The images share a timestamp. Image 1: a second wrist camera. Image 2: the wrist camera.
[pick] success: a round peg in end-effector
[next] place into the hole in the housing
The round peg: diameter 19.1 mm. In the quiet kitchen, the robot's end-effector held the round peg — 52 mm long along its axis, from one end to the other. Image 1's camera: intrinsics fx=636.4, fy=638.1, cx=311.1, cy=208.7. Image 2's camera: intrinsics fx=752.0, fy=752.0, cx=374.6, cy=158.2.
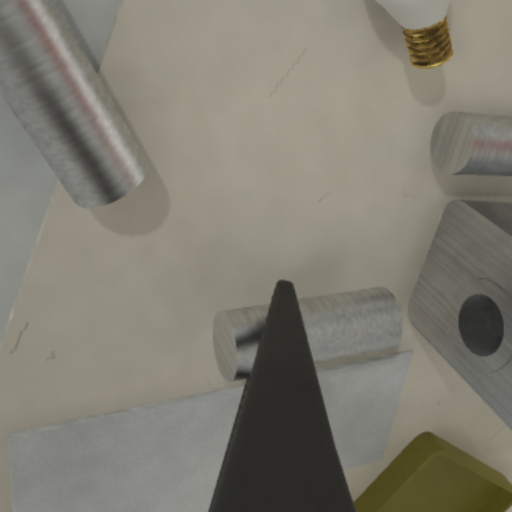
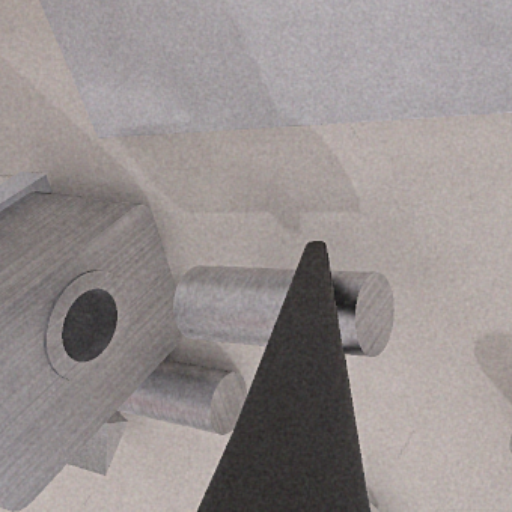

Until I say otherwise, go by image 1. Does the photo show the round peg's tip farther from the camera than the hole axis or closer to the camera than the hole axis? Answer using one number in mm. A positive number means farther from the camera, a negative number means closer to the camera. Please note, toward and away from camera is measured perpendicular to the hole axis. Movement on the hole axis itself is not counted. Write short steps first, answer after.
Image 1: tip at (384, 317), hole at (480, 324)
Image 2: tip at (199, 302), hole at (90, 325)
Let g be the gap along the axis, d the offset away from image 1's camera, and s the offset downward in image 1
s ≈ -4.2 mm
In image 1 it looks 28.2 mm out along the axis: 0.7 g + 0.71 d + 0.01 s = 28.2
In image 2 it looks -11.5 mm across the axis (down is positive): -1.0 d - 0.07 s = -11.5
Solving: g = 28.4 mm, d = 11.8 mm
Final answer: 11.8
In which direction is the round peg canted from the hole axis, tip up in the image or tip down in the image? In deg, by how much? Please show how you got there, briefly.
Tip at (384, 317)
50 mm back along its center line: (232, 344)
If it were straight, that would be at (235, 326)
The difference has a component of 18.3 px down in the image
At about 3.77 px/mm, that's 18.3 / 3.77 = 4.9 mm
Its rear end leans asin(4.9 / 50) = 6° that way, so its tip points up in the image
Final answer: 6 degrees up
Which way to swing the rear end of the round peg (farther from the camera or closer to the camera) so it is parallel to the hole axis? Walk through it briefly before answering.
If it were straight, the round peg would be seen about 53° from end-on
It's seen about 57° from end-on
Its rear end leans 57 - 53 = 4° farther from the camera, so its tip points closer to the camera
Final answer: Closer
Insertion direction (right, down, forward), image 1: [0.86, 0.04, 0.51]
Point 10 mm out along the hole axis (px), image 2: (119, 331)
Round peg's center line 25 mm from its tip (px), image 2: (277, 307)
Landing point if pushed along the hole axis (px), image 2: (116, 286)
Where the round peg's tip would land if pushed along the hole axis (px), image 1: (452, 313)
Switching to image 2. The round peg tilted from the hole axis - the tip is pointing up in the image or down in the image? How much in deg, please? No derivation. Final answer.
5 degrees down
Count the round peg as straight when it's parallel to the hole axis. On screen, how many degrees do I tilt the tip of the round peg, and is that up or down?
5°, up
